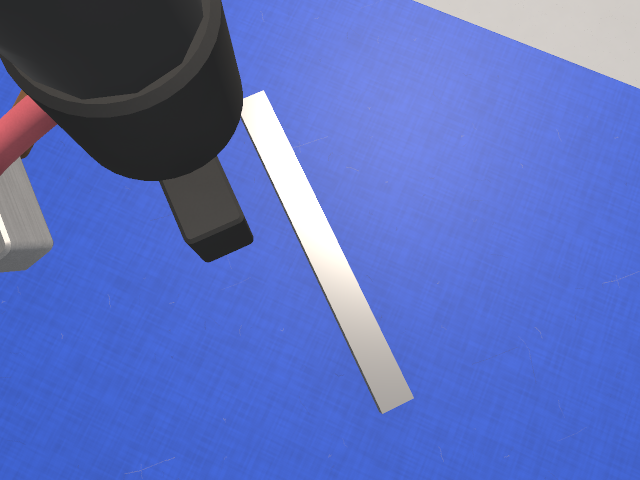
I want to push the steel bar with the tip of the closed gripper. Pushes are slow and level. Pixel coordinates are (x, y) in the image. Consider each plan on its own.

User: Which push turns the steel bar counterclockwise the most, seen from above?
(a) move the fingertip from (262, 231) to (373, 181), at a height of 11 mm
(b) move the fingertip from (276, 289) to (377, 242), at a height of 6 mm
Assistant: (b)
